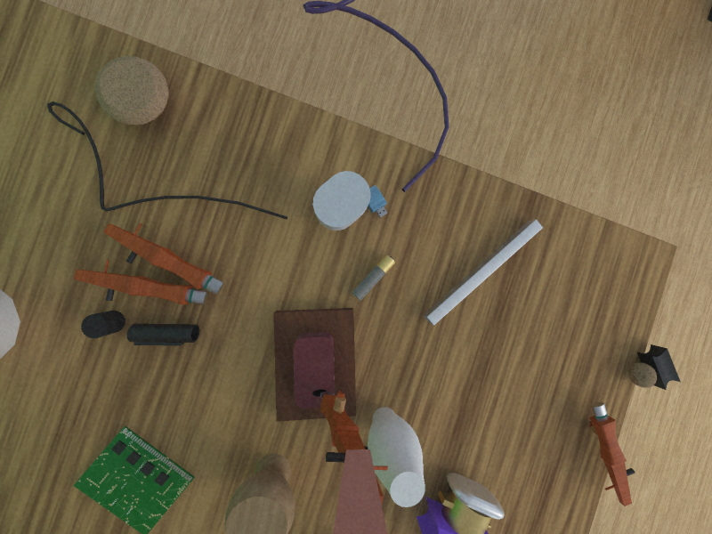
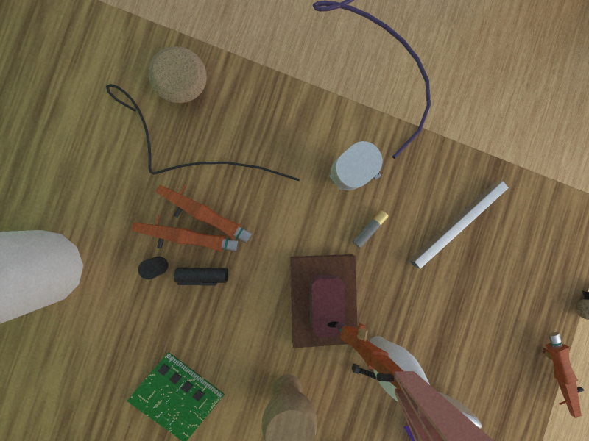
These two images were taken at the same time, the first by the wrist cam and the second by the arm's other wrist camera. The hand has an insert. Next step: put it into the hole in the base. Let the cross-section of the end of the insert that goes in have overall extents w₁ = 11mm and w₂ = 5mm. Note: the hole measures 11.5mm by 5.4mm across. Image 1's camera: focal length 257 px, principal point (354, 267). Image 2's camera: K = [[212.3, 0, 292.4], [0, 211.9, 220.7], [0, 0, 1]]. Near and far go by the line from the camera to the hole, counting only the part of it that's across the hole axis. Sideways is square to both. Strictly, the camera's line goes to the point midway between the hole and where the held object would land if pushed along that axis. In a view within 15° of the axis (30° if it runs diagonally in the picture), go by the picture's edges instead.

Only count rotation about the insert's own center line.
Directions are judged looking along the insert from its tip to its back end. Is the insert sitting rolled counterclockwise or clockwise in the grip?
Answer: counterclockwise
